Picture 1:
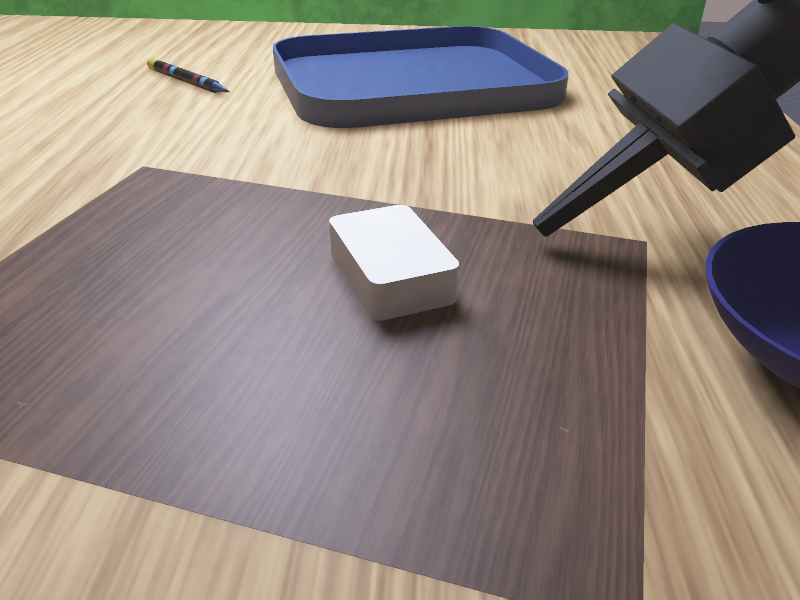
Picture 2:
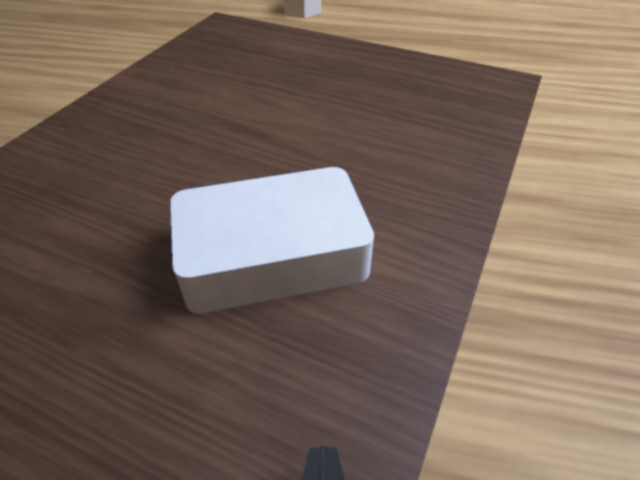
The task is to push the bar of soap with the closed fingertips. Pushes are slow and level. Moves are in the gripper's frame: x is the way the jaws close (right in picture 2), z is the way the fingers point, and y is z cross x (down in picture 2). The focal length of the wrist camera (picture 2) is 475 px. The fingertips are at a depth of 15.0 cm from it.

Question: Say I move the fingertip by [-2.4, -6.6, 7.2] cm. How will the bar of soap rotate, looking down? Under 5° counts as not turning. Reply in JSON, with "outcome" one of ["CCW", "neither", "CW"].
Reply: {"outcome": "neither"}

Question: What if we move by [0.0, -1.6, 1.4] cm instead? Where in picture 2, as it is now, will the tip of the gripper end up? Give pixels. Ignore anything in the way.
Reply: [323, 396]

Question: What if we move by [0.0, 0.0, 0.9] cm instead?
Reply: [323, 449]

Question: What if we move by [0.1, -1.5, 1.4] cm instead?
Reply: [326, 398]
